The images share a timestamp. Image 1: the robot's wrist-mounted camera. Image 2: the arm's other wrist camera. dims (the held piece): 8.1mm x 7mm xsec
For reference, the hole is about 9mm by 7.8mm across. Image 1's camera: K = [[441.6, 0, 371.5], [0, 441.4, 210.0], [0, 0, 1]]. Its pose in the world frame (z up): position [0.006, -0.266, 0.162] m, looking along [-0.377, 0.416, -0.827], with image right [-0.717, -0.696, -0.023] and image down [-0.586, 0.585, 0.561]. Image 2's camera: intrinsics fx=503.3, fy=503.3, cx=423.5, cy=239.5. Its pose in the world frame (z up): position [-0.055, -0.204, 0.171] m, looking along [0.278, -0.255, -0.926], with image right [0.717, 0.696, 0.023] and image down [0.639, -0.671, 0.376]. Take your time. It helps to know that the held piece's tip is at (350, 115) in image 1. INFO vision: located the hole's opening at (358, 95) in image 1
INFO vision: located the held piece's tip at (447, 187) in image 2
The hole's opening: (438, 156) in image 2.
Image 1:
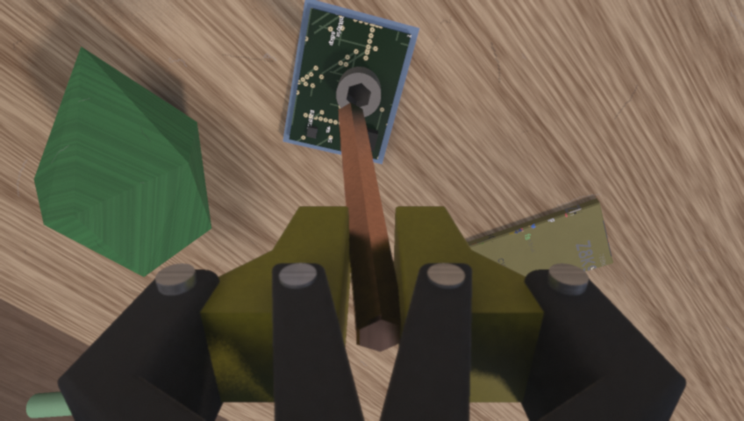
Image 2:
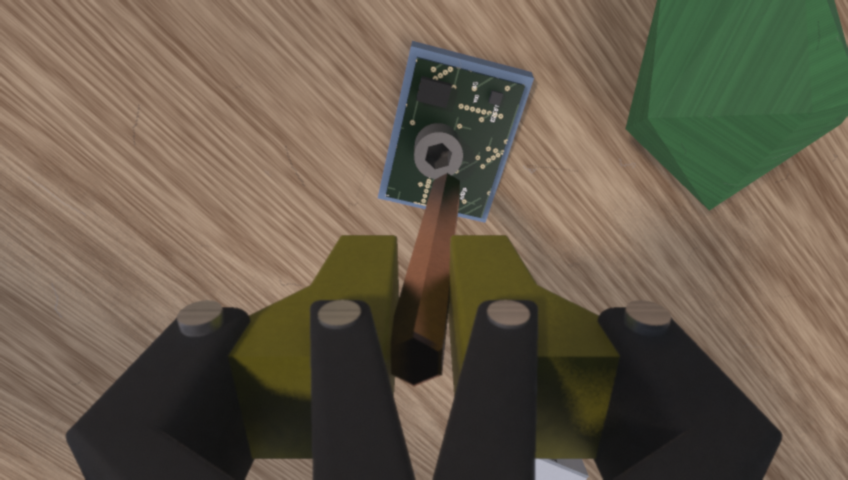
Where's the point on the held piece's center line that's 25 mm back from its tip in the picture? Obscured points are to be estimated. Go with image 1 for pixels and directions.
(356, 155)
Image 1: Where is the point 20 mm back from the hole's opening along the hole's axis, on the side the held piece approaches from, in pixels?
(356, 112)
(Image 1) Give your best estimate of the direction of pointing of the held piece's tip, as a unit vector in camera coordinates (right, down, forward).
[-0.09, -0.57, 0.82]
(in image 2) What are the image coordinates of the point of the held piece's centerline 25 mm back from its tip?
(441, 216)
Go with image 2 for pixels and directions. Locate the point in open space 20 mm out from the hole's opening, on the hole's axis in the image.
(440, 179)
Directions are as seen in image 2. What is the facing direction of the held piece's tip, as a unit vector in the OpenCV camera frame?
[0.09, -0.36, 0.93]
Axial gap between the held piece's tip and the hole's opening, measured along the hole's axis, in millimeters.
25 mm
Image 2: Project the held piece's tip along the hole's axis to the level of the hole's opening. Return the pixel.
(443, 157)
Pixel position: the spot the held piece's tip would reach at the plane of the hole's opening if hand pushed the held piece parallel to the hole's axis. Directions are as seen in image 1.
(353, 94)
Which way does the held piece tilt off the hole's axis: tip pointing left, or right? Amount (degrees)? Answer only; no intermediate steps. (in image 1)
5° left
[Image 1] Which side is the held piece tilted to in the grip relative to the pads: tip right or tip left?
Left
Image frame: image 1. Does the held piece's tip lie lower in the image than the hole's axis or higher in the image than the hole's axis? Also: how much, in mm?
1 mm higher
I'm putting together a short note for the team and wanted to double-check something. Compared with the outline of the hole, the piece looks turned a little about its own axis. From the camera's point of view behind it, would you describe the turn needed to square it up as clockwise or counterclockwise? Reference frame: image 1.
Clockwise
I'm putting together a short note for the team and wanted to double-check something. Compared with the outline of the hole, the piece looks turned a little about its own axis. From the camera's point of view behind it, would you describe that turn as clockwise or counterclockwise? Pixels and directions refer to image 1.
Counterclockwise
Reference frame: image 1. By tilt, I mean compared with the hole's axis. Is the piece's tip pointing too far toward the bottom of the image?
No
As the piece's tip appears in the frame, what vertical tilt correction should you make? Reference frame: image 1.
Tip tilted down
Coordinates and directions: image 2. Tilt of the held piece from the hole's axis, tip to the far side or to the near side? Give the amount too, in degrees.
7° to the far side
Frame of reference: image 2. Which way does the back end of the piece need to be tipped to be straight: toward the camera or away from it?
The back end needs to be tipped away from the camera.
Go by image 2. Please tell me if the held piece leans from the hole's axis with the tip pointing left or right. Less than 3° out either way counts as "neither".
Right
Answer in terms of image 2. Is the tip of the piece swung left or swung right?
It's swung right.
